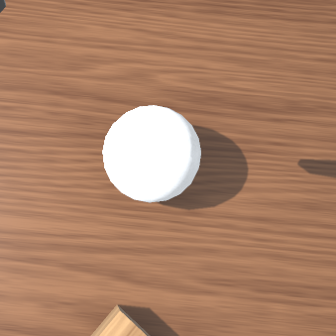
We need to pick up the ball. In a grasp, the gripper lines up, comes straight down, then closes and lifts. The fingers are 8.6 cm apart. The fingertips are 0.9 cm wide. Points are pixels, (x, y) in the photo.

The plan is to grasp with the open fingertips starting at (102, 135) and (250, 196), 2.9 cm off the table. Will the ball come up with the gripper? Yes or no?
Yes
